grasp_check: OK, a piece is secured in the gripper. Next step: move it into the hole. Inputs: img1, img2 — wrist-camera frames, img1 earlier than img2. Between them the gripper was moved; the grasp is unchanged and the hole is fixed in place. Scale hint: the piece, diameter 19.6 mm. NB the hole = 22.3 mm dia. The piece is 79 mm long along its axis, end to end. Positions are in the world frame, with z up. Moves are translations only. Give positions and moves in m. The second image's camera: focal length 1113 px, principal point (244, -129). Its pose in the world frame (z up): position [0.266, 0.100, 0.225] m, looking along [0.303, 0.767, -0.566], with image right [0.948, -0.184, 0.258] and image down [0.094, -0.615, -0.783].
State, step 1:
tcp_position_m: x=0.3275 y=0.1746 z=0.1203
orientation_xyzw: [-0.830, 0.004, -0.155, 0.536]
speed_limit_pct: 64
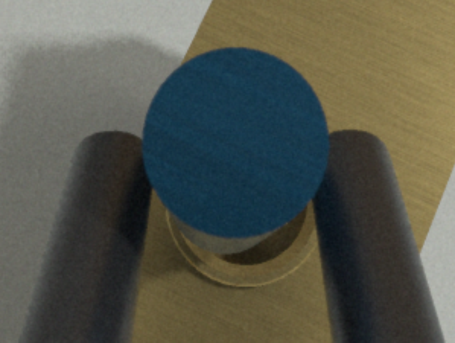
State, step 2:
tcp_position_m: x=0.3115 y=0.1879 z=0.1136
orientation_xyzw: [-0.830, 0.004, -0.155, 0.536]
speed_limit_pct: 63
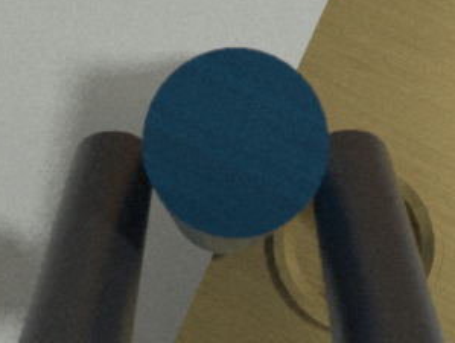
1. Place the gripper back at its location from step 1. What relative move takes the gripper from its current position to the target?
x=0.0160 y=-0.0133 z=0.0067

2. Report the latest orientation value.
[-0.830, 0.004, -0.155, 0.536]
